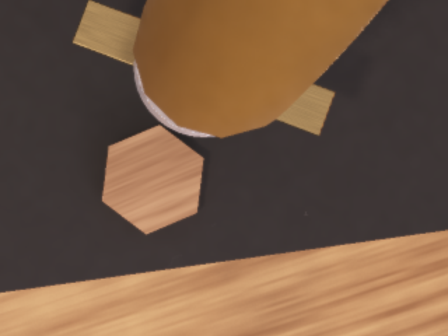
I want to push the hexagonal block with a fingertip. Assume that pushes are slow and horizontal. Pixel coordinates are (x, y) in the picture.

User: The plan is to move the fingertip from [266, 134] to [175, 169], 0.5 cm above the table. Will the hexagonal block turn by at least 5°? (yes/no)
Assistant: no
